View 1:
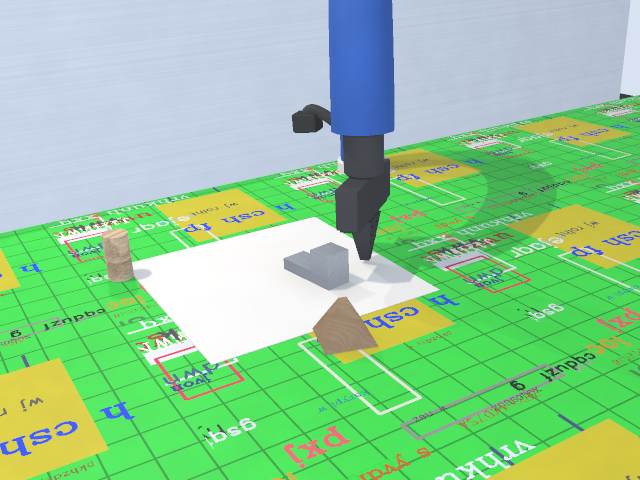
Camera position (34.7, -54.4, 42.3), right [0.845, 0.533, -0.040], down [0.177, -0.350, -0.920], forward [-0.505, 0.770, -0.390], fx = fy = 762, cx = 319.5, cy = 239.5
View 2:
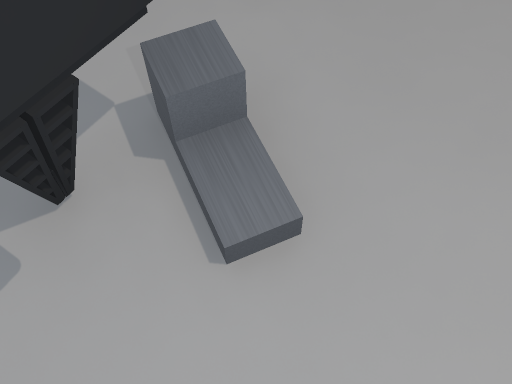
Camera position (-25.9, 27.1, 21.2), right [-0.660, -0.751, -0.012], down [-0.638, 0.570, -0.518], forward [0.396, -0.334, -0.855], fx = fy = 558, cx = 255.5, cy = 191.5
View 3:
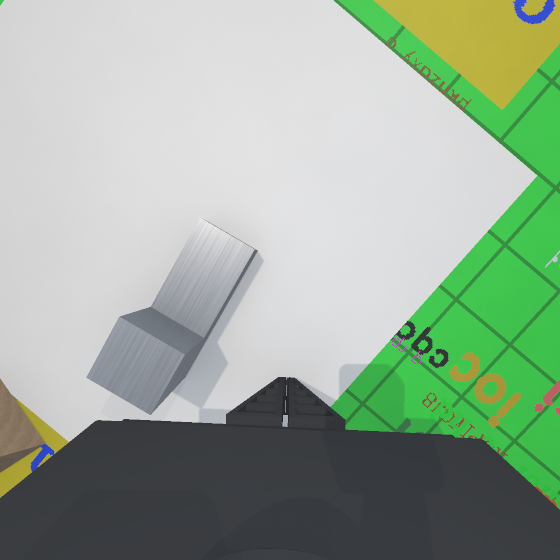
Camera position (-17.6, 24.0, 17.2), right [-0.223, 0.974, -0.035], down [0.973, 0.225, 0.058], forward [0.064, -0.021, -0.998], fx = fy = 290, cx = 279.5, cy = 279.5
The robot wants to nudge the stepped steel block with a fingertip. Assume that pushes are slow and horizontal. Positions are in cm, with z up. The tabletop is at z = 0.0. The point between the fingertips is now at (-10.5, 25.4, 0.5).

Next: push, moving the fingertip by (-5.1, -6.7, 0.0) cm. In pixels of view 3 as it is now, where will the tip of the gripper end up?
(193, 277)

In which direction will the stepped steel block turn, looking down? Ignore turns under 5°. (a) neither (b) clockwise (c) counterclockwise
c
